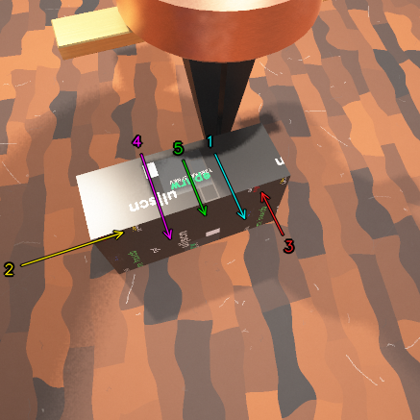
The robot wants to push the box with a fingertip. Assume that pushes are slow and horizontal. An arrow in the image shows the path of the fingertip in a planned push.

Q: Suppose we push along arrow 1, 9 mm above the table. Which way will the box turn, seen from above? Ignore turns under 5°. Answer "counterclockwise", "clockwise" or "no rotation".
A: clockwise

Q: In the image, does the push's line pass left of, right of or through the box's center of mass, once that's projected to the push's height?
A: Right of it

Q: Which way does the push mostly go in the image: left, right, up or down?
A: down

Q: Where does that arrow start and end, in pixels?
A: From (215, 154) to (244, 218)
